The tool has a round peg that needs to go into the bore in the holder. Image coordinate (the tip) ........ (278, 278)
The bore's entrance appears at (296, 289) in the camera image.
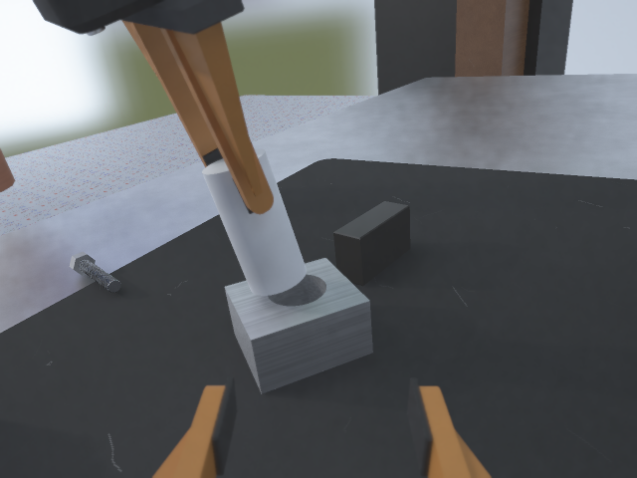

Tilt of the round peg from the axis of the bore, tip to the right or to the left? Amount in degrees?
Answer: 11° right

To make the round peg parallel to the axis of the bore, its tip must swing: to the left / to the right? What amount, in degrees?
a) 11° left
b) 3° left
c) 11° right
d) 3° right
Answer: a

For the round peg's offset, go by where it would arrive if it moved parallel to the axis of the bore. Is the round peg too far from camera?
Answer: No

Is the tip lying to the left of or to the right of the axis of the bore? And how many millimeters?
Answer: 7.3 mm left

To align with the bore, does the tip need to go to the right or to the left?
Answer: right
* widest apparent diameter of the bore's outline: 60 px
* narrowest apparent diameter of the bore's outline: 31 px
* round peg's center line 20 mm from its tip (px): (262, 238)
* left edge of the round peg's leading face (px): (250, 287)
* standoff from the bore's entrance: 8.3 mm
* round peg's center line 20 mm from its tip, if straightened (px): (271, 236)
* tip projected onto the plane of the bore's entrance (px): (280, 294)
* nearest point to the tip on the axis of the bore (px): (294, 273)
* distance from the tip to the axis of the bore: 7.8 mm
